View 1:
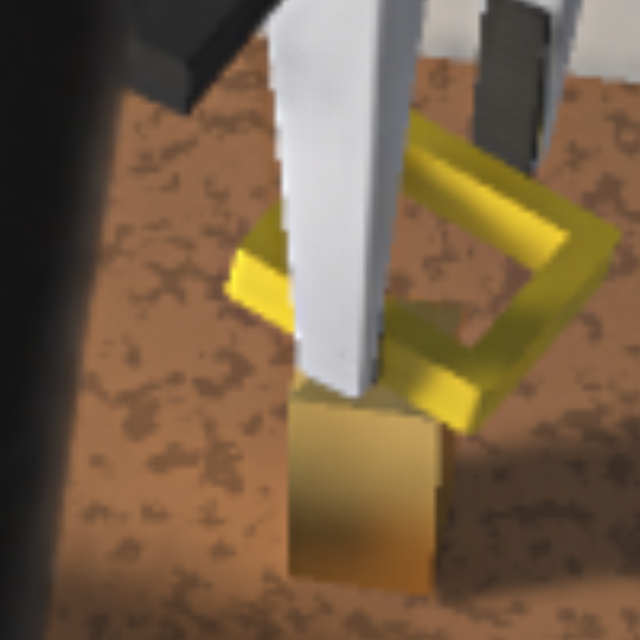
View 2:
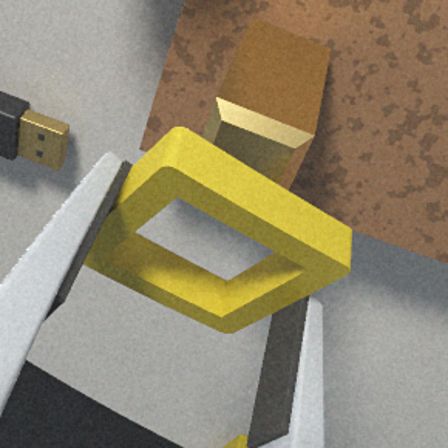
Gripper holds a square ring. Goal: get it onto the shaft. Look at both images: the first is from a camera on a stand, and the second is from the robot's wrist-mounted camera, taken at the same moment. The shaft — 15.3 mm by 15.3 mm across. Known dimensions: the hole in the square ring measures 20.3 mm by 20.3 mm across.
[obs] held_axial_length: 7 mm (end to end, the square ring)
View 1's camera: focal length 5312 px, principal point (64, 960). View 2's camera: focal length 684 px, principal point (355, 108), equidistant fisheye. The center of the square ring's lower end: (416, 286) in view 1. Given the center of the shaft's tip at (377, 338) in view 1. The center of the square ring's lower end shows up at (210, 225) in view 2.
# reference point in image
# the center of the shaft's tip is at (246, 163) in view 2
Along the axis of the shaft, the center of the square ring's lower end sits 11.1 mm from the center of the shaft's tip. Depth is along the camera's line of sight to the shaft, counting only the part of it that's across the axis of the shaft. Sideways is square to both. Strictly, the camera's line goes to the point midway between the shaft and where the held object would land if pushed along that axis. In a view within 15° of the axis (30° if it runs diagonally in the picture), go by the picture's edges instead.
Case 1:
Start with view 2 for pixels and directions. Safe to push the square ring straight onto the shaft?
No. Tilt the square ring's tail end 4.9° left and 11.8° toward the camera, pivoting on its leading end. Turn it 20.7° counterclockwise, as seen from its tail end. Move the square ring 2.2 mm right and 3.9 mm toward the camera. Then guide it straight on.
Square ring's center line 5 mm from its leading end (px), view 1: (428, 250)
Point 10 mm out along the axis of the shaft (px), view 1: (379, 272)
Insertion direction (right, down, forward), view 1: [0.03, 0.56, 0.83]
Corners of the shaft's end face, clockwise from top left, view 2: (222, 120), (295, 148), (269, 203), (200, 177)
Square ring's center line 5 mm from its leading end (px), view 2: (203, 255)
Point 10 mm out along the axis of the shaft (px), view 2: (233, 205)
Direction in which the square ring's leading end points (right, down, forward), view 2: [0.04, -0.69, 0.72]
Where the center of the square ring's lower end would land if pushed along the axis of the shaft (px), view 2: (226, 178)
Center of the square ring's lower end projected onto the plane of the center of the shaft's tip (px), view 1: (413, 359)
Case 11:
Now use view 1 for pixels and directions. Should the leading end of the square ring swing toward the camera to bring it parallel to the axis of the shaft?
No
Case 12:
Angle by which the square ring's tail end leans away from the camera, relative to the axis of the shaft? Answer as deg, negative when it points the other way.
4.0
